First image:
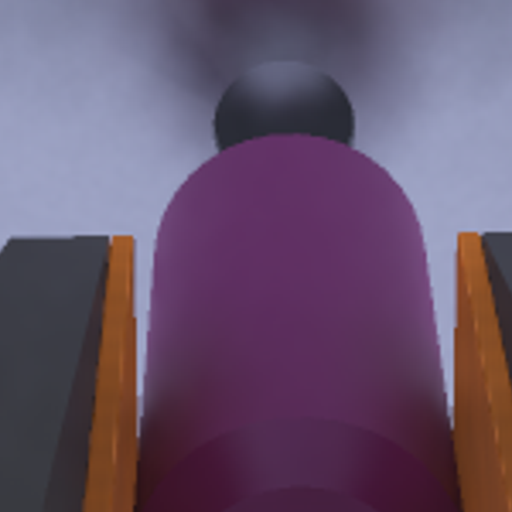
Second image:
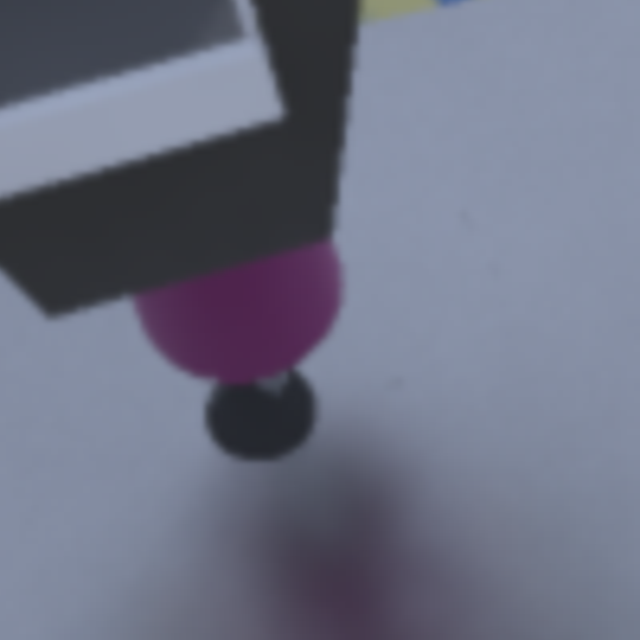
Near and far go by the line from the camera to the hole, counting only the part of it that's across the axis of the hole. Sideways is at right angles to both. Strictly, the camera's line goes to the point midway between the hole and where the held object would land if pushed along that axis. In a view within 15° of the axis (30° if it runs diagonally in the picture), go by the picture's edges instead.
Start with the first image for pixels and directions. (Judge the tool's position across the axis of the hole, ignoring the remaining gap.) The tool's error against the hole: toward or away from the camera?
Away
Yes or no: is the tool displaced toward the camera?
No
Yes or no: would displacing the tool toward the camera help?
Yes
